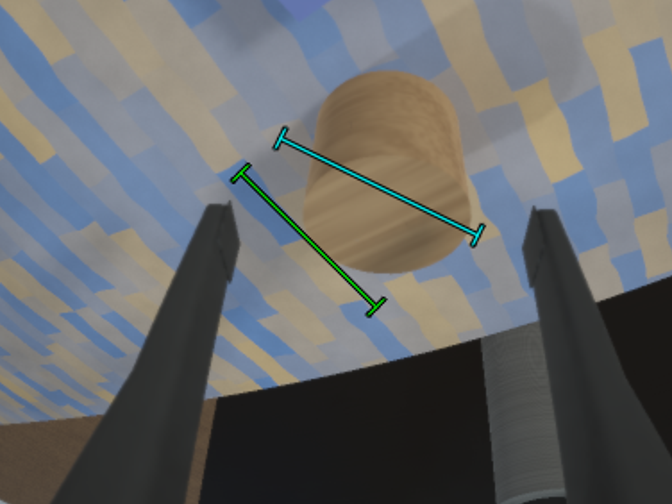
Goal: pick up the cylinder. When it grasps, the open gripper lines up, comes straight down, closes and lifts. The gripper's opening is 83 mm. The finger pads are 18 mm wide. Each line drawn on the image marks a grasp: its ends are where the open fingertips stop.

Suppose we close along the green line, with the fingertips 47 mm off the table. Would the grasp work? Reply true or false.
false
